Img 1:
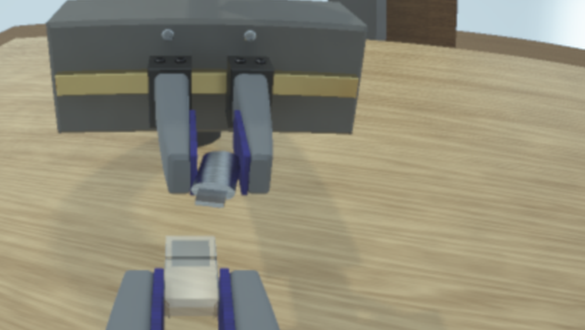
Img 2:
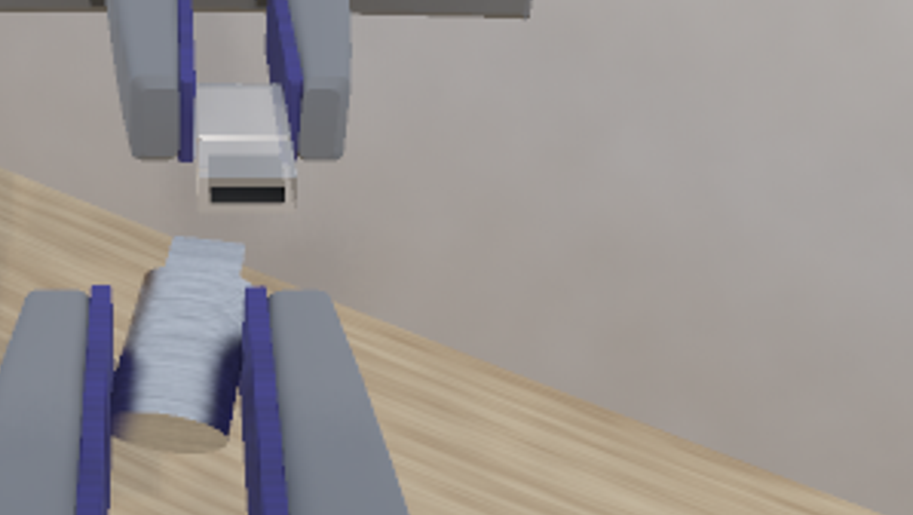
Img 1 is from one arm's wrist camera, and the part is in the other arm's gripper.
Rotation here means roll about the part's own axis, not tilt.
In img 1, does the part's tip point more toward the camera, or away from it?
toward
